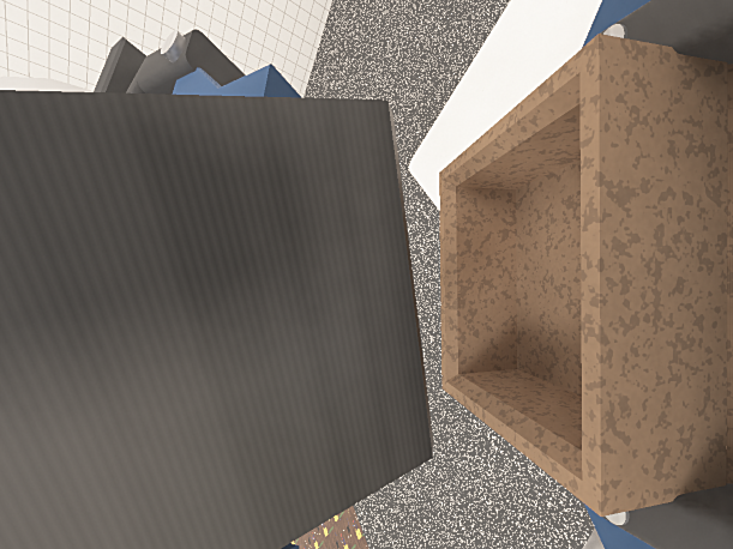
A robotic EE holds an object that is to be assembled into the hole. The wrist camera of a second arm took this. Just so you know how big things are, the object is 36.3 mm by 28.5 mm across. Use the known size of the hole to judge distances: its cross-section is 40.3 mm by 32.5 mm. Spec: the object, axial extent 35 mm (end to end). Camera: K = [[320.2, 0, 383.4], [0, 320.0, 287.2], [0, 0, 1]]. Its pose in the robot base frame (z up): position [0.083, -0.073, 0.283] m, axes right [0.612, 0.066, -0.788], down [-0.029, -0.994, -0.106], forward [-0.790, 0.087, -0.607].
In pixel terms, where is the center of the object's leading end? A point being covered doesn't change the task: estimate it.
(361, 282)
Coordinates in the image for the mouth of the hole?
(489, 280)
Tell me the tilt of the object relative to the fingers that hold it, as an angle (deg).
55°
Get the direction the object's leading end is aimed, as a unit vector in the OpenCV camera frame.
[0.86, -0.24, 0.44]
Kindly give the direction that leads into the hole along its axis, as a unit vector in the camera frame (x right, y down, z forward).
[0.98, -0.02, 0.22]
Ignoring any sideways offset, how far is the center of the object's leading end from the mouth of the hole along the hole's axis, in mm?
21.9 mm
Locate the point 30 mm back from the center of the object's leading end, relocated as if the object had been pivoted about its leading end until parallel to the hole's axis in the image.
(107, 286)
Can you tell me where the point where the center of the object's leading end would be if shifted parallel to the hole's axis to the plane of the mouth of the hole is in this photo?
(502, 280)
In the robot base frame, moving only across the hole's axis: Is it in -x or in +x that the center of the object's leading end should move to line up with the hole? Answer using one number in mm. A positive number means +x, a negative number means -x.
-3.4
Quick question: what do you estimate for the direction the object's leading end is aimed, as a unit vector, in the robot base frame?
[0.18, 0.33, -0.92]
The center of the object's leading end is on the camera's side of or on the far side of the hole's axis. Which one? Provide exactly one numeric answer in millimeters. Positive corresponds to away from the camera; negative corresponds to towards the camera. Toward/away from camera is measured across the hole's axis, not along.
-3.7
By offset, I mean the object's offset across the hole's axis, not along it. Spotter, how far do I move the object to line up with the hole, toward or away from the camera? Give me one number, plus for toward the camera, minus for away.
-3.7 mm
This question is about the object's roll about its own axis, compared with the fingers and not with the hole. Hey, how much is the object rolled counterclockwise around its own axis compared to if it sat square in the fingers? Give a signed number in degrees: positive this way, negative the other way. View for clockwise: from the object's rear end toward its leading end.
-25
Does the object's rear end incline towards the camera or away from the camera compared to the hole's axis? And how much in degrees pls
Towards, 15°
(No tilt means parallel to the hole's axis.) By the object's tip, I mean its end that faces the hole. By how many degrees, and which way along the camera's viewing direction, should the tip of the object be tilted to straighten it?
15° toward the camera
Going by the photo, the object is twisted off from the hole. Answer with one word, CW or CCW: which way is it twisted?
CW
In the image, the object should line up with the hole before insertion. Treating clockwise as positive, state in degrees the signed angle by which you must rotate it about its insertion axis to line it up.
-10°
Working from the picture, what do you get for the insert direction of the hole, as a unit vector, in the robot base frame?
[0.42, 0.10, -0.90]
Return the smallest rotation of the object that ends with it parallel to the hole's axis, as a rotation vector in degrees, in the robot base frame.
[-12, -13, -7]
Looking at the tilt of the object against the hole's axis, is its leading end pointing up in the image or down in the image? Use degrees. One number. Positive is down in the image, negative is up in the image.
-12
